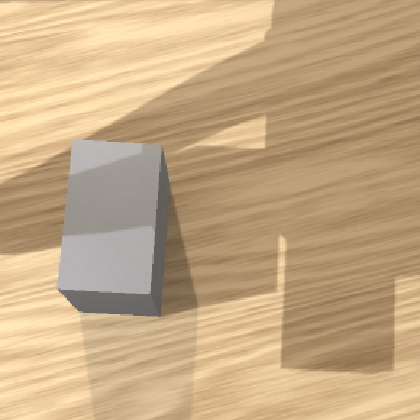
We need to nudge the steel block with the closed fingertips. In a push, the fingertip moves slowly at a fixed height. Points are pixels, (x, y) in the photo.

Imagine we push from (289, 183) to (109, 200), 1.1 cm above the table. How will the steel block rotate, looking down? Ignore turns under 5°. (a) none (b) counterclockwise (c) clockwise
b

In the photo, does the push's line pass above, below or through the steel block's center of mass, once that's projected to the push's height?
Above it

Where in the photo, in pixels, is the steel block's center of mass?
(118, 232)

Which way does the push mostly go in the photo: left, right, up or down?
left
